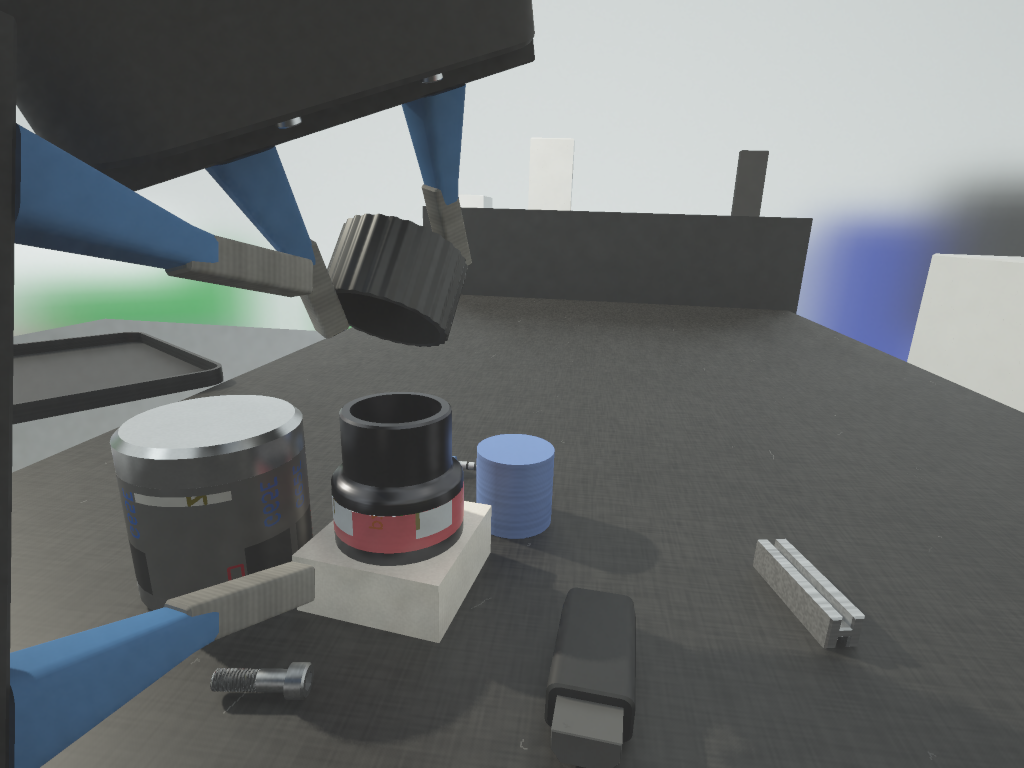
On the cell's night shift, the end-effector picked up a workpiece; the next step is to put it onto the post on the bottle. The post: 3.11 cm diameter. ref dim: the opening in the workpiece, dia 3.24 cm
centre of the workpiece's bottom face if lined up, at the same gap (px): (393, 324)
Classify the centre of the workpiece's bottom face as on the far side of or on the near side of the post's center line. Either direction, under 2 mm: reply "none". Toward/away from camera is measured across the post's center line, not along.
far side
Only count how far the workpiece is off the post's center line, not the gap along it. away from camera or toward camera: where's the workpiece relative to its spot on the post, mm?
away from camera, 5.8 mm
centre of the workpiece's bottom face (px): (383, 320)
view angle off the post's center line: 71°
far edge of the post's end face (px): (395, 391)
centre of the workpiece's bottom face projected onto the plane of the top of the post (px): (387, 401)
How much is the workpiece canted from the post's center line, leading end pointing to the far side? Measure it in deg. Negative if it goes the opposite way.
-29
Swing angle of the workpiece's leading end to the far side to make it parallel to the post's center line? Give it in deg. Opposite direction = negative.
29
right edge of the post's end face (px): (449, 405)
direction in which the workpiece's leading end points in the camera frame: [-0.22, 0.94, -0.27]
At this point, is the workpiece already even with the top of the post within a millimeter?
no
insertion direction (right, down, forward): [-0.03, 0.96, 0.28]
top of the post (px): (396, 407)
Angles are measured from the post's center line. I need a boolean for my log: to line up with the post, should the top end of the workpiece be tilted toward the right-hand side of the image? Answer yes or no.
no
